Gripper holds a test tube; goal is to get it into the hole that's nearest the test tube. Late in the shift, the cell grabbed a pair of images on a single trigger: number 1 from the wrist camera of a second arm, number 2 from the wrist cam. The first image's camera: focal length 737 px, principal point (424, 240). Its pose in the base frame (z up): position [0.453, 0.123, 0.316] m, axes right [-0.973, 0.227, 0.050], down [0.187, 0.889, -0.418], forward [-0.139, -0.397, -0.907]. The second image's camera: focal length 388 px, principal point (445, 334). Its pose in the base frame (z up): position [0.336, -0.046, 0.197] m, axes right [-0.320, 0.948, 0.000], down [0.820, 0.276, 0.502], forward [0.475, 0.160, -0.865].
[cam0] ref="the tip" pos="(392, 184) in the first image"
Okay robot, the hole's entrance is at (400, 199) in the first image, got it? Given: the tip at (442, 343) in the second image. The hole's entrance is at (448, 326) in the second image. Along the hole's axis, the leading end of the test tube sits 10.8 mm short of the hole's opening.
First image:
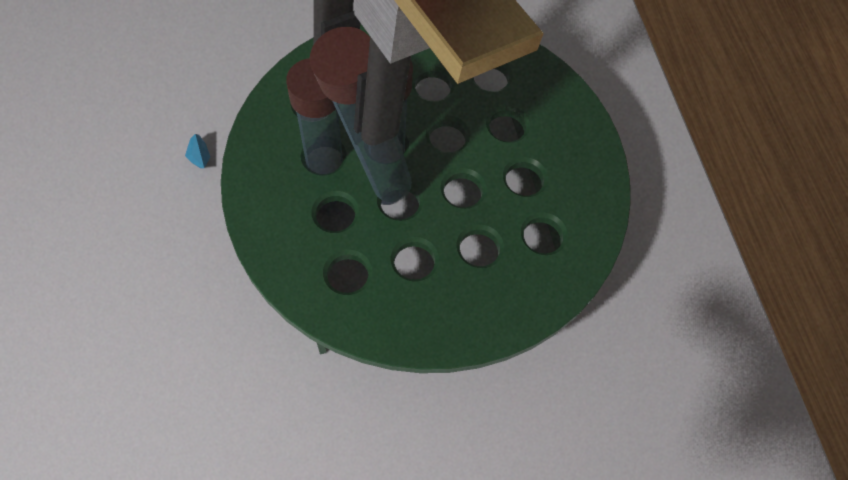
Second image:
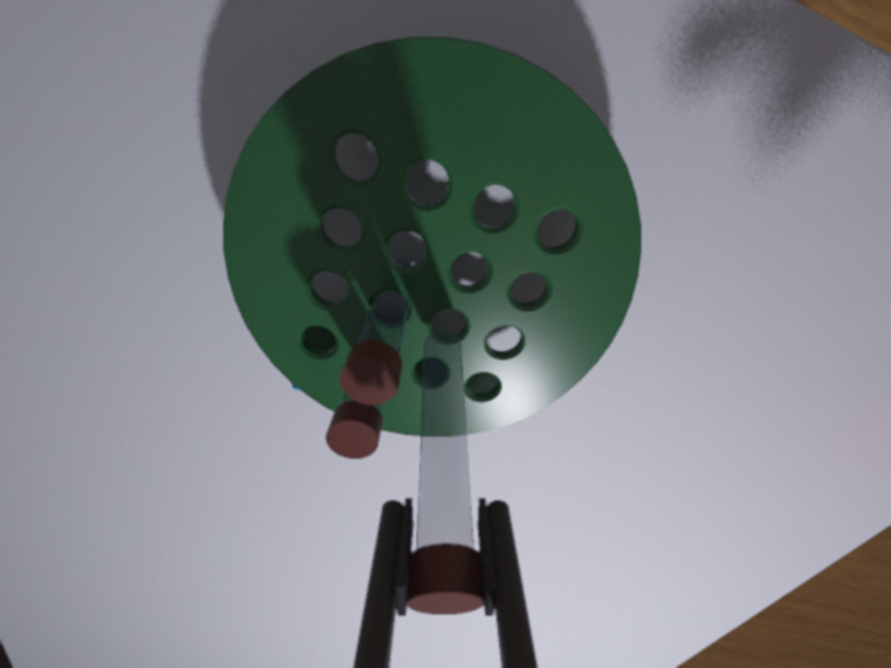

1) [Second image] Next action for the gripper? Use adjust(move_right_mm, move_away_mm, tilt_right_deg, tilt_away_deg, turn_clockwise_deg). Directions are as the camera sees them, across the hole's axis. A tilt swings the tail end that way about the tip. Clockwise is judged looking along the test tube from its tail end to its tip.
adjust(2.7, -2.2, -1, -11, 0)

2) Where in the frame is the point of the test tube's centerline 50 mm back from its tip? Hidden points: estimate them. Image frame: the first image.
(371, 128)

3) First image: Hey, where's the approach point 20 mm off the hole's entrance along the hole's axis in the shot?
(401, 176)

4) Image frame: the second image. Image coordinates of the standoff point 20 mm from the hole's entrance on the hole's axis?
(449, 350)

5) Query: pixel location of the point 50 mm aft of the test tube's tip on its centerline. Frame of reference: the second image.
(443, 443)

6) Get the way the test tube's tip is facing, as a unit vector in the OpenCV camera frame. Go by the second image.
[-0.01, -0.66, 0.75]

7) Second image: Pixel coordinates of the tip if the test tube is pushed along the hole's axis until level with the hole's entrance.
(442, 330)

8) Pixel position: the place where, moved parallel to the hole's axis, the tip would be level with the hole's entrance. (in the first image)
(392, 197)

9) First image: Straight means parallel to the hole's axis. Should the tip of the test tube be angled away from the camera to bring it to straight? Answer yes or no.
no

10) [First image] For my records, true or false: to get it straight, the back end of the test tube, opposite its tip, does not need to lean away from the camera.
False
